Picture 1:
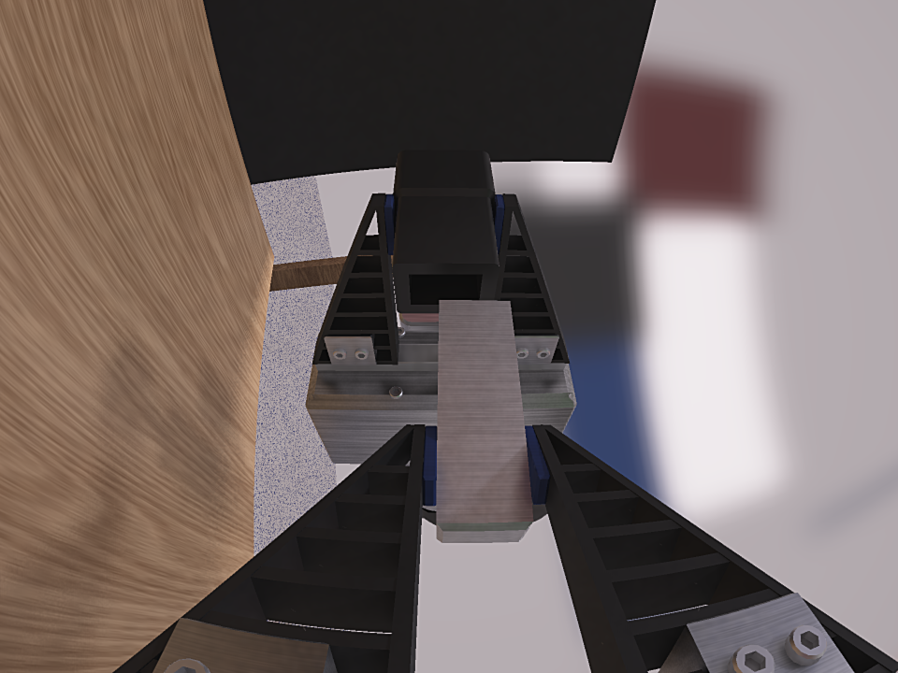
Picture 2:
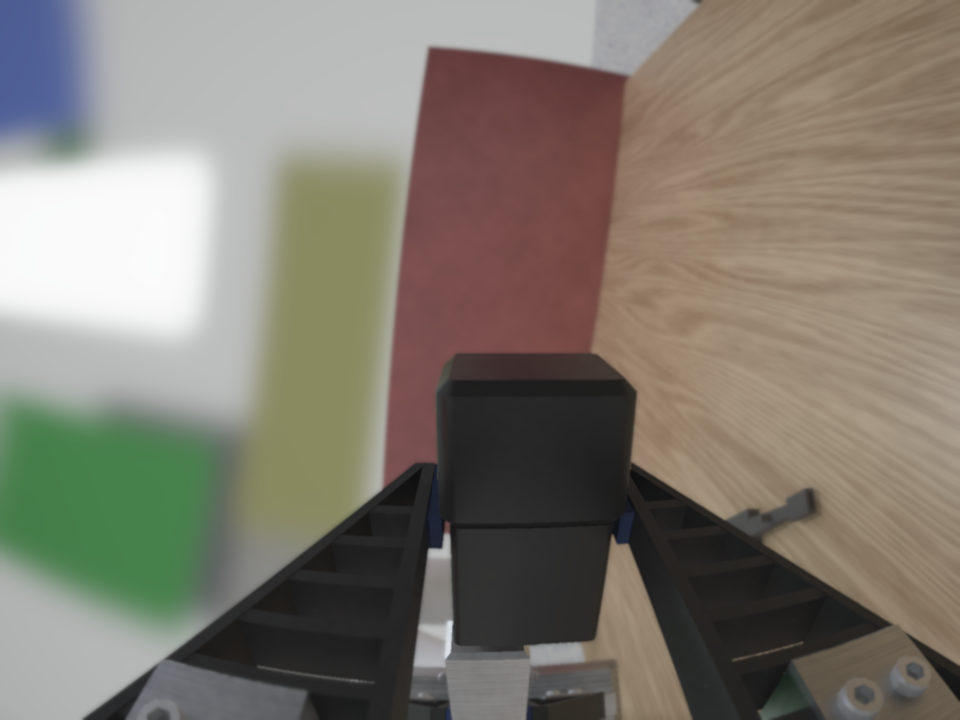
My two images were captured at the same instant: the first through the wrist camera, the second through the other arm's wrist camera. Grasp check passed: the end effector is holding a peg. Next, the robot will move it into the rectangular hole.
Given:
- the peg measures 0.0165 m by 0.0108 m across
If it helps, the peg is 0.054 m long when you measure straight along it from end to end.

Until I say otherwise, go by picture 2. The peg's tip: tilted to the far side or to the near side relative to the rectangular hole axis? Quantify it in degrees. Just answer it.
6° to the near side
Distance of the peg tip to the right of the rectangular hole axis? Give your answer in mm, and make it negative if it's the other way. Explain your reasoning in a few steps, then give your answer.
Tip at [487, 636], rectangular hole at [522, 610]
Gap along the axis ≈ 7.1 mm
Pushed straight in, it lands at [487, 610]
Its miss has a component of 34.8 px left
Scale that way ≈ 5.25 px/mm
Offset = 34.8 / 5.25 = 6.6 mm
Final answer: -6.6
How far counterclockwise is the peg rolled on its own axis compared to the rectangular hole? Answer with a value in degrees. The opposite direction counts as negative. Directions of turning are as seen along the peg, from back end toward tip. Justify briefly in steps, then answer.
Across its tip, its midline runs from [451, 636] to [523, 635]
Matched to the rectangular hole, that would run from [451, 636] to [523, 635]
So it's rolled about 0°
Final answer: 0
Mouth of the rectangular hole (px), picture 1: [445, 290]
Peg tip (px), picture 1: [473, 312]
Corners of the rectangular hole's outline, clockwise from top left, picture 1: [408, 274], [482, 274], [478, 304], [410, 304]
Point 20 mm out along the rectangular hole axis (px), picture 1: [446, 358]
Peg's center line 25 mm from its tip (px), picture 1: [477, 400]
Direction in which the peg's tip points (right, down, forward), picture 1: [0.00, -0.77, 0.64]
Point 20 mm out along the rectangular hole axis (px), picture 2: [518, 676]
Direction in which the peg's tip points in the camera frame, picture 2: [-0.02, -0.95, -0.31]
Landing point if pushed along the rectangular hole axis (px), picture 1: [471, 289]
